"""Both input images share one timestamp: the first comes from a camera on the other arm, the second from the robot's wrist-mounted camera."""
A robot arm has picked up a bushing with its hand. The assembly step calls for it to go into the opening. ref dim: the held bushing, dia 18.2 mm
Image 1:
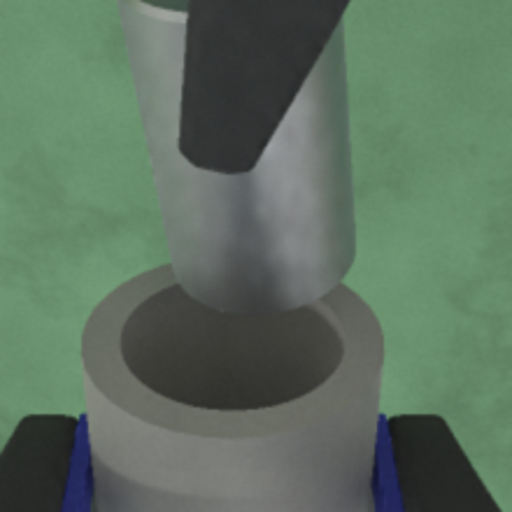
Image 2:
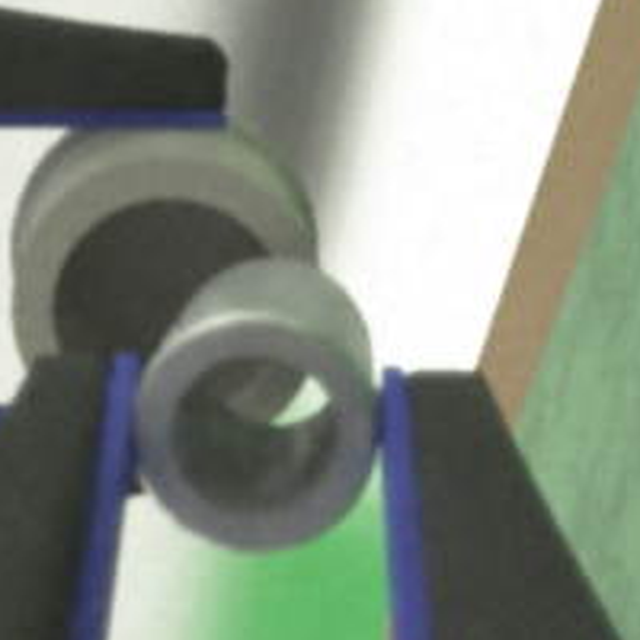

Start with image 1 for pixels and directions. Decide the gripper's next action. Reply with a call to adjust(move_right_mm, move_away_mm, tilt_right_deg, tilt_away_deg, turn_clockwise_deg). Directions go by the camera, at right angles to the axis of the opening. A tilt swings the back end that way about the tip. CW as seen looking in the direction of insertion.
adjust(-2.9, -9.4, 7, 8, 0)
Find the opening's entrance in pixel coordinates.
(232, 338)
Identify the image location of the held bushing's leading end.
(263, 250)
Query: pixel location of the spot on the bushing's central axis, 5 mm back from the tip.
(258, 210)
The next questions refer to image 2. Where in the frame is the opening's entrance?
(170, 313)
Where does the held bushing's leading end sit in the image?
(274, 358)
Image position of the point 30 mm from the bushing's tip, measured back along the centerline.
(254, 434)
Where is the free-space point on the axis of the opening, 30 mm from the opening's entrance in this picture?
(179, 426)
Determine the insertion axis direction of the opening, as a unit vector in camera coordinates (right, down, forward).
[-0.10, -0.36, 0.93]
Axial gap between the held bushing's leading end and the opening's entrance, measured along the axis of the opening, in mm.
3.7 mm
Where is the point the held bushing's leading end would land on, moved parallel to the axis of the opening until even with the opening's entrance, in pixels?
(271, 346)
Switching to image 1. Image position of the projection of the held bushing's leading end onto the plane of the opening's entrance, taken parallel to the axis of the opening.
(263, 282)
